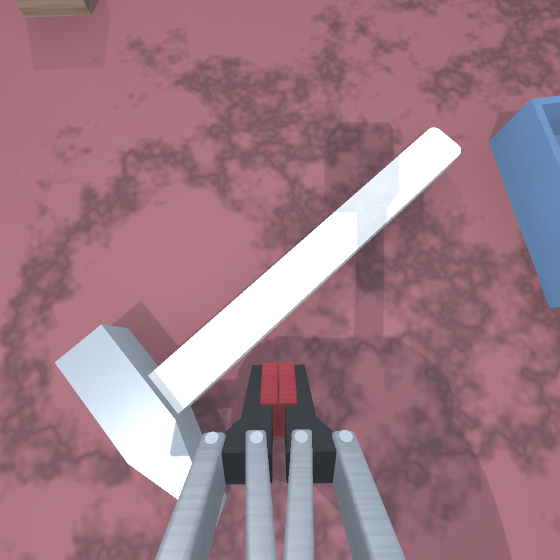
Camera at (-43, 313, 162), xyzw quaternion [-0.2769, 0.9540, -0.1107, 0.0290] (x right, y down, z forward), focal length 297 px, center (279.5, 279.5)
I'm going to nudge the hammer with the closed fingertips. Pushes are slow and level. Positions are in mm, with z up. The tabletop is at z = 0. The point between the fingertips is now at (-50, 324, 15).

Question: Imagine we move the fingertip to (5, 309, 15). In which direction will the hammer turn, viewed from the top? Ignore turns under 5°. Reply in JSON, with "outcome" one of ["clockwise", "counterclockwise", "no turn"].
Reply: {"outcome": "counterclockwise"}

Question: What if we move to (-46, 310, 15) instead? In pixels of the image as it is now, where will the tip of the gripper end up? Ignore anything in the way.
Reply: (287, 347)

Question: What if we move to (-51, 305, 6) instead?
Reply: (299, 345)

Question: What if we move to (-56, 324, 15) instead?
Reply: (288, 385)

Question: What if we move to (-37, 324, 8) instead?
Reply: (255, 362)

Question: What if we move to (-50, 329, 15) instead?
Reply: (273, 387)

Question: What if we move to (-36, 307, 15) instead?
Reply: (272, 331)
